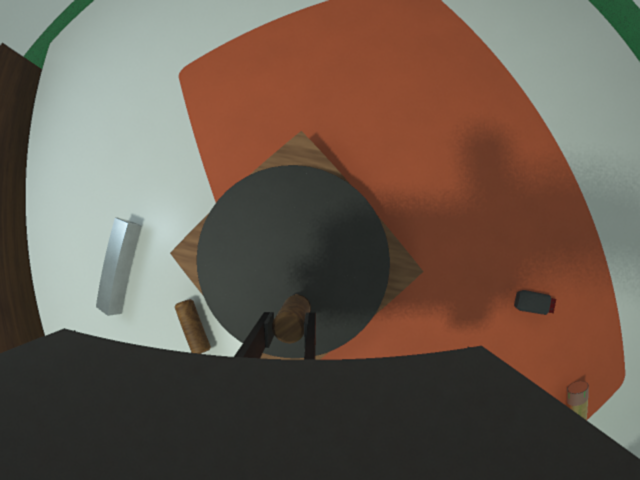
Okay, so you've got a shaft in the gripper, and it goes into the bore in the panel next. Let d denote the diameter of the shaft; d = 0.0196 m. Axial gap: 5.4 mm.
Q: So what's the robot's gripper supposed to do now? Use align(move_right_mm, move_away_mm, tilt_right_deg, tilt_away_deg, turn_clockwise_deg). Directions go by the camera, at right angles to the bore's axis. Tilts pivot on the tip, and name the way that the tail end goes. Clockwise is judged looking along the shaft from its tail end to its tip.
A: align(0.5, 1.5, 1, 0, 0)
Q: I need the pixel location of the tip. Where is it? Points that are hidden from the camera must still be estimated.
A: (297, 307)
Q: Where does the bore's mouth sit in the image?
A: (297, 307)
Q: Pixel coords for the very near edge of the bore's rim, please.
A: (301, 295)
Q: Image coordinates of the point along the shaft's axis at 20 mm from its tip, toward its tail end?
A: (293, 314)
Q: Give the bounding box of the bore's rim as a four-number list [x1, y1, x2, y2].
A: [284, 294, 310, 320]
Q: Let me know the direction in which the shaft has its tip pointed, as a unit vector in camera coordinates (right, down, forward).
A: [0.03, -0.02, 1.00]
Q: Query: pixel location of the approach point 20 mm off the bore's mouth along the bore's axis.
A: (295, 314)
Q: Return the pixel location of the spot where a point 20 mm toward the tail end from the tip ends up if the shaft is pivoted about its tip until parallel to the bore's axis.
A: (294, 314)
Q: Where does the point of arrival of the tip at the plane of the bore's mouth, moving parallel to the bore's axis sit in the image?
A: (297, 305)
